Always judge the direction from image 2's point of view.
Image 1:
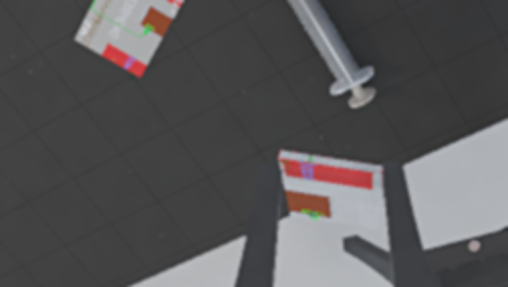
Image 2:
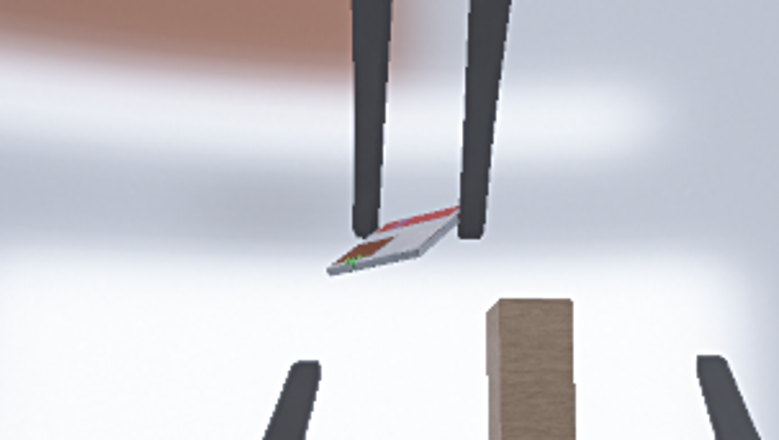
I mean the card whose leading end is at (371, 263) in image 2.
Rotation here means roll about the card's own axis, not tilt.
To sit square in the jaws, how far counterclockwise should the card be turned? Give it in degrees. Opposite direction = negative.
-11.9
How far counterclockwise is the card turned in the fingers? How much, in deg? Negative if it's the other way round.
11.9
